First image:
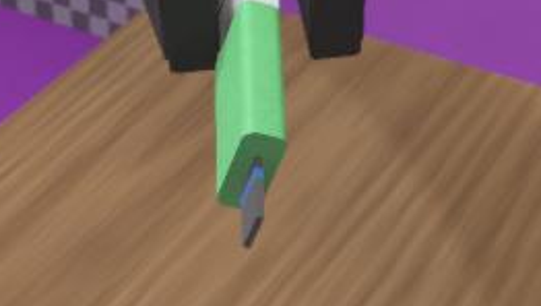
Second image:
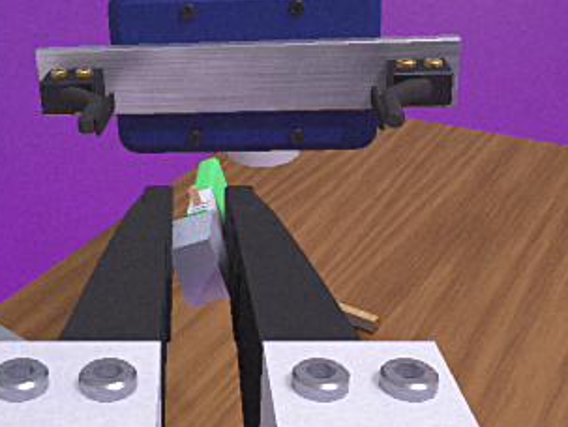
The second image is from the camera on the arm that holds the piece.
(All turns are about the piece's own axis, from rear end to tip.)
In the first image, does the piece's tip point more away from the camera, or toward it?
Toward

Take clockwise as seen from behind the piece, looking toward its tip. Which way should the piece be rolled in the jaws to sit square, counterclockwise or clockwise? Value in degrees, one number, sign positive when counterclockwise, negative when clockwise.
-19.6

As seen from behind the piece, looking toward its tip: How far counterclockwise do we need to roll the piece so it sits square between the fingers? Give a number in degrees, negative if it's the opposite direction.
-19.6
